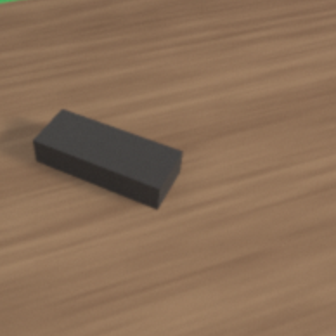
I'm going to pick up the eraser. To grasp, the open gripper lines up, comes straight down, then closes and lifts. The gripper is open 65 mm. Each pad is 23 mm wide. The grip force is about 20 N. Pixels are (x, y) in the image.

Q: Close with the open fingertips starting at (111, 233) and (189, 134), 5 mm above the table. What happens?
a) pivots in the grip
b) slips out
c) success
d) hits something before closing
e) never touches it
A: c
